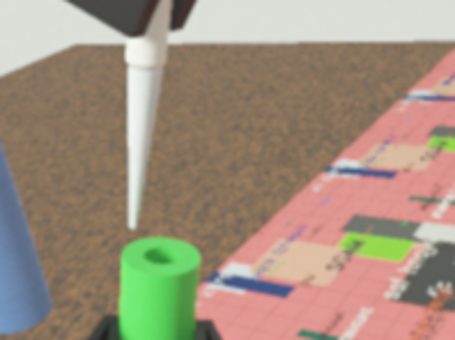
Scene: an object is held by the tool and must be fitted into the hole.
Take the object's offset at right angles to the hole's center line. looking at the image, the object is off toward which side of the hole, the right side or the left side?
the left side
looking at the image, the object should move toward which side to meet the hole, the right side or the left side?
the right side
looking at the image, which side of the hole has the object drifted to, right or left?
left
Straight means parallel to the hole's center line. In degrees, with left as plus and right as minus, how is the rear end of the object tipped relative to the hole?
-2.3°
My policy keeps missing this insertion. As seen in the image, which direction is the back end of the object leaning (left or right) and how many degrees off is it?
Right, 2.3 degrees
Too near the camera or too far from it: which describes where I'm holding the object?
Too far from it.
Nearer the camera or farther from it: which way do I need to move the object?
Nearer the camera.
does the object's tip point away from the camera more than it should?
no
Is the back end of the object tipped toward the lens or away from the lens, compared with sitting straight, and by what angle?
Away from the lens, 2.1°
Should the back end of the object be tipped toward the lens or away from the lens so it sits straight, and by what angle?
Toward the lens, 2.1°
